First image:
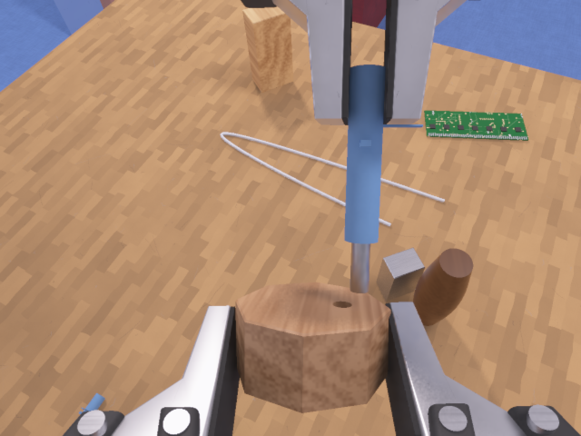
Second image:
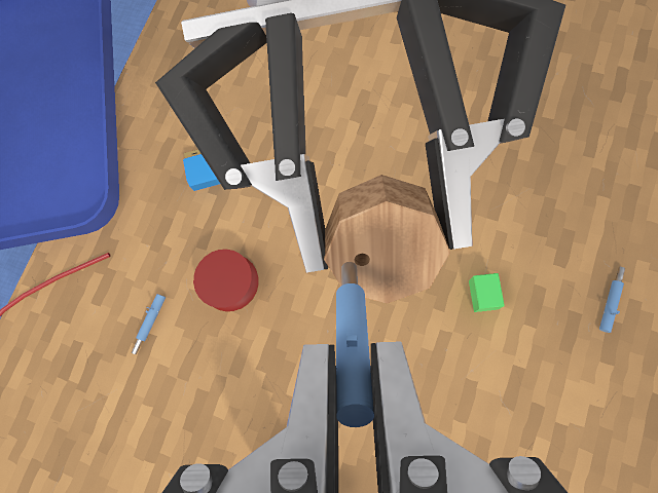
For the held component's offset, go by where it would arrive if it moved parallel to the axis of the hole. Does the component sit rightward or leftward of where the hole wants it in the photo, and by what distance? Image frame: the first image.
Rightward, 3.7 mm

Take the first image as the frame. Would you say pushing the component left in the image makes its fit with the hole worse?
No
